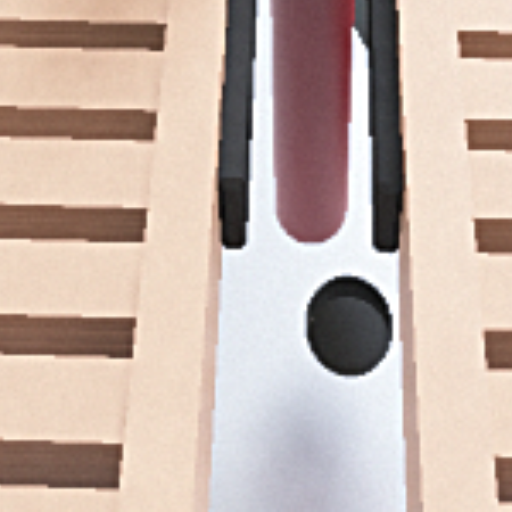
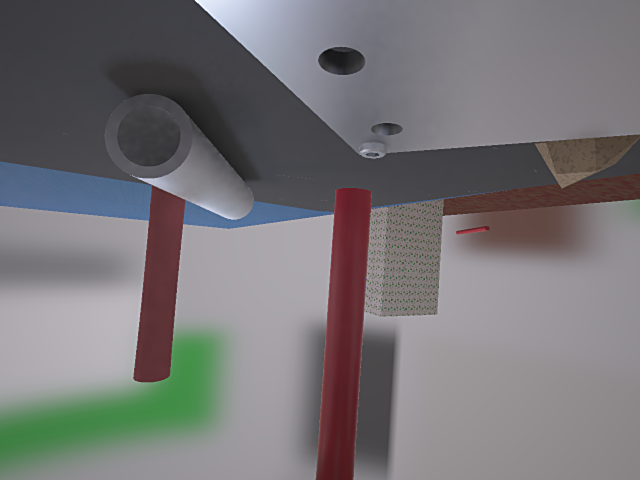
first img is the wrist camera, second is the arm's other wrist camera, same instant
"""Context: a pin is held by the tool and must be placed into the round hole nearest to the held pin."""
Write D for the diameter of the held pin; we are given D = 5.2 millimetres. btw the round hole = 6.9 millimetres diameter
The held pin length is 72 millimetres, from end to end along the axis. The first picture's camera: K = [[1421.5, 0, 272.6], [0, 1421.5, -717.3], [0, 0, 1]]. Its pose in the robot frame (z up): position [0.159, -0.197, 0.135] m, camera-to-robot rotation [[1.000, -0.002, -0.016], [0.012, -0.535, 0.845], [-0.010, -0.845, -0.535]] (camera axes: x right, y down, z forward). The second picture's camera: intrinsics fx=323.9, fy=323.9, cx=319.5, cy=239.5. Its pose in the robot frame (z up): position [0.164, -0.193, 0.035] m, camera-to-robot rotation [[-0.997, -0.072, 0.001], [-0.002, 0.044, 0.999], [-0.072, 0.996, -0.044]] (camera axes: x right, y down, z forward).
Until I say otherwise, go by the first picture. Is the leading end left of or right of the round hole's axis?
Left
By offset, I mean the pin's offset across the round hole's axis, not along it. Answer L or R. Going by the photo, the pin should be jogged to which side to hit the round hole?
R
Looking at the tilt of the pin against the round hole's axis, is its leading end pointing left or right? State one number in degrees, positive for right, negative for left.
0
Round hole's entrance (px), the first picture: [348, 324]
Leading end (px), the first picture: [311, 204]
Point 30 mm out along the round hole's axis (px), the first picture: [357, 121]
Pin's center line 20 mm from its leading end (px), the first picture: [312, 46]
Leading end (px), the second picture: [353, 191]
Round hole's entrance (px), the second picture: [341, 61]
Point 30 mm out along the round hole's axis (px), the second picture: [327, 267]
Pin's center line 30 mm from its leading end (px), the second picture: [339, 404]
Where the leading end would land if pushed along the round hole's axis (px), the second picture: [362, 63]
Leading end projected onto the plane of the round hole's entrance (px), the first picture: [310, 325]
